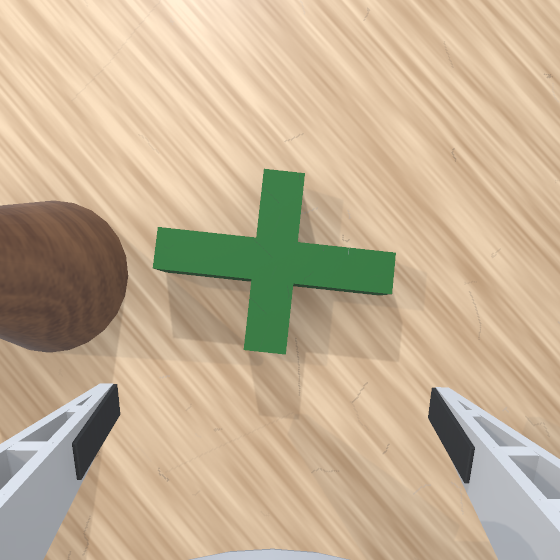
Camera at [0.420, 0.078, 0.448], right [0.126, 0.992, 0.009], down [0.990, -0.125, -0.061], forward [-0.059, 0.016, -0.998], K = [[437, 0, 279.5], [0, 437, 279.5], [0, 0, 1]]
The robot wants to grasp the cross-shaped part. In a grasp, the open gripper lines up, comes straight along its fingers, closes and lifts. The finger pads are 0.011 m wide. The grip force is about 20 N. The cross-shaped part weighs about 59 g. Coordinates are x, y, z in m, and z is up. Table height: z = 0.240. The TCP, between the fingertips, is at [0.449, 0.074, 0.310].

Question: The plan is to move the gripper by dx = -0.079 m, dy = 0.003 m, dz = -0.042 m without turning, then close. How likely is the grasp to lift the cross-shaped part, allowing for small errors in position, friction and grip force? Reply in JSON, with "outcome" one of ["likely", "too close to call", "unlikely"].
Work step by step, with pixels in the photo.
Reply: Open fingertips: [144, 186] and [374, 190]
Their height above the table: 0.028 m
Way in: clear.
Between the pads: nothing. They close 0.004 m short of it.
Answer: {"outcome": "unlikely"}

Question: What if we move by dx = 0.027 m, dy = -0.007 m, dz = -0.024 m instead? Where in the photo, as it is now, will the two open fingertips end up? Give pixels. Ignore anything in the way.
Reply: [131, 464] and [398, 467]

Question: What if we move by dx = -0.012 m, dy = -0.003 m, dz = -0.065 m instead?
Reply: [161, 343] and [370, 346]
